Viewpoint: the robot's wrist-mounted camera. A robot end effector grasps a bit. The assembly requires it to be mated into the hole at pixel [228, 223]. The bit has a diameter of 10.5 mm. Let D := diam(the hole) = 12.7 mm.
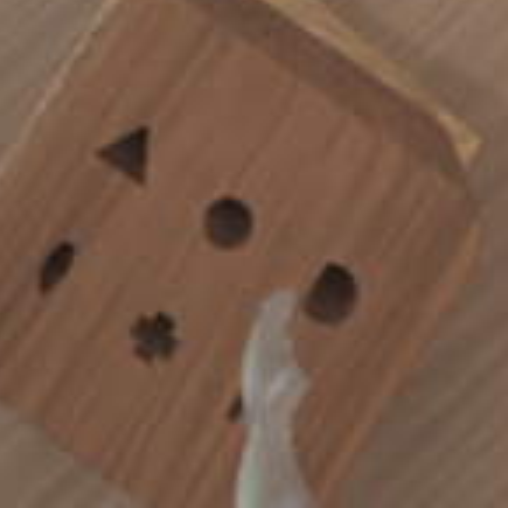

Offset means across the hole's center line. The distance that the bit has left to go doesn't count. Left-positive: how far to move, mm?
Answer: 10 mm
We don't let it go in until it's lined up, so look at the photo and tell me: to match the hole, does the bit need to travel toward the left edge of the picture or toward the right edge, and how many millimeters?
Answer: Toward the left edge, 10 mm
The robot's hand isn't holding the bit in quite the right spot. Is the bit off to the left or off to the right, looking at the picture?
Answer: It's off to the right.
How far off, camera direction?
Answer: 18 mm too close to the camera.
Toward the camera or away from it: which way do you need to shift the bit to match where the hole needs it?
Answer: Away
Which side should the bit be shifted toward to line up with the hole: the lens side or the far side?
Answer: the far side
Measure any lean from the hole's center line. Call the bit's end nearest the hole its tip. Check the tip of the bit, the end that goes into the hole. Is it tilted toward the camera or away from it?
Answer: Away from it
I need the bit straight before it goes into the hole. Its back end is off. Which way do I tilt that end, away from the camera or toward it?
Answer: Away from the camera.
